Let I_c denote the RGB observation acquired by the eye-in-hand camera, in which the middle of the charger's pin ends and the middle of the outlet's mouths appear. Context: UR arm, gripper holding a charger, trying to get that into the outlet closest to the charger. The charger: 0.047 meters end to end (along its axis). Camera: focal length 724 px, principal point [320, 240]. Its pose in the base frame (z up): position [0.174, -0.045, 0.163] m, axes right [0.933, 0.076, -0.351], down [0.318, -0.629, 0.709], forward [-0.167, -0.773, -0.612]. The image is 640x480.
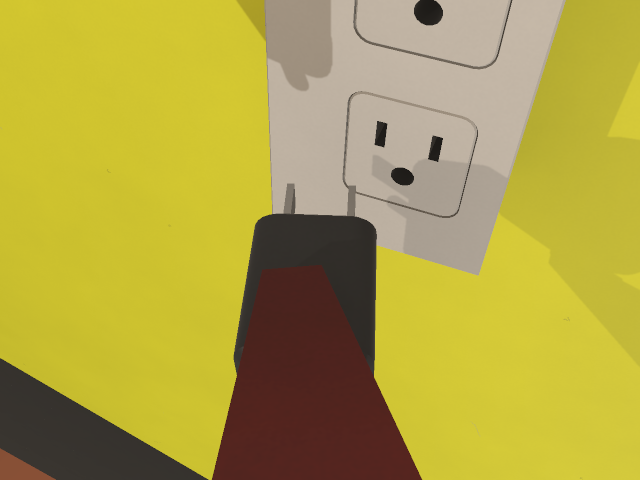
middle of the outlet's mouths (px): [405, 158]
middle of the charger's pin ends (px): [322, 210]
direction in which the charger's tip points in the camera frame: [0.06, -0.76, 0.65]
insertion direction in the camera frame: [0.35, -0.71, 0.61]
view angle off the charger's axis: 47°
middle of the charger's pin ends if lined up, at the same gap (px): [376, 224]
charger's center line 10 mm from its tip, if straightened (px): [305, 243]
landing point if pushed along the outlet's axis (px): [354, 147]
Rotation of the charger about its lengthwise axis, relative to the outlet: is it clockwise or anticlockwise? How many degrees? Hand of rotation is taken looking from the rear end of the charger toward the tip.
anticlockwise, 3°
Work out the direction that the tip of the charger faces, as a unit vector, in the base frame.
[-0.29, -0.02, -0.96]
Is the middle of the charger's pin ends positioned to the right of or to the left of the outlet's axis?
left
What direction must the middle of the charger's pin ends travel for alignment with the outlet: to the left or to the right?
right
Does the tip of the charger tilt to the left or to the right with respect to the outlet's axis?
left
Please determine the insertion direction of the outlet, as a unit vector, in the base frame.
[0.00, 0.00, -1.00]
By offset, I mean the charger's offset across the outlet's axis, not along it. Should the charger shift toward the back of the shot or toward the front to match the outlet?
Toward the front
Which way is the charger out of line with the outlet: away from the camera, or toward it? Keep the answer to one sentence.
It is out of line away from the camera.
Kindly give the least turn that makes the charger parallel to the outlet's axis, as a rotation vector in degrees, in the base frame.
[1, -17, 0]
